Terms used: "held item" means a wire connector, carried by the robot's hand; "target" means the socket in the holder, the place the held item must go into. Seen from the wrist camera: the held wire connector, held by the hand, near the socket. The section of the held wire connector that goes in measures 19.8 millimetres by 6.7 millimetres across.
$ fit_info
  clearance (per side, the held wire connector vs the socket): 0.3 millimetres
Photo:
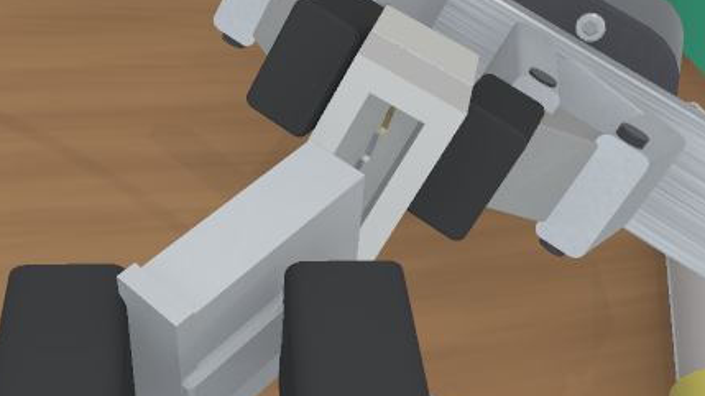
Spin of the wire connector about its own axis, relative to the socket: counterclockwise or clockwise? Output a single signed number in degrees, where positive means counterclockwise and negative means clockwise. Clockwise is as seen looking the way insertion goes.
+15

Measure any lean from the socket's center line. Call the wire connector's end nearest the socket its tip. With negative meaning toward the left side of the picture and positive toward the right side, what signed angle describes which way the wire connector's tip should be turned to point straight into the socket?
-22°

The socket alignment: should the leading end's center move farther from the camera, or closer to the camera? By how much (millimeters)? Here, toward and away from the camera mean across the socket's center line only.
farther, 4 mm

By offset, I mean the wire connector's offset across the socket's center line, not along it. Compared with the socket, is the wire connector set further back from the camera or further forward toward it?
Further forward

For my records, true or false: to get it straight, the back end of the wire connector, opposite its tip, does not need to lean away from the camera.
True

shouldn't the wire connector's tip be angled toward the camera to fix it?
no

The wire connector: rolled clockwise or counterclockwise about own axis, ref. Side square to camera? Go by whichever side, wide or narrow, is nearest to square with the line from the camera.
counterclockwise
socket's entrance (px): [355, 176]
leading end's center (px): [334, 226]
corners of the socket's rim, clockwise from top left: [369, 92], [425, 123], [342, 256], [291, 226]
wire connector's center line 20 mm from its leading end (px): [188, 348]
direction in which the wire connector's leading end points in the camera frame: [0.70, -0.48, 0.53]
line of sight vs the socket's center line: 24°
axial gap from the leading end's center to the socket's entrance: 22 mm
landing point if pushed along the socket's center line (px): [367, 149]
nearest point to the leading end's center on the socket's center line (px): [320, 257]
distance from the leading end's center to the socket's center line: 4 mm
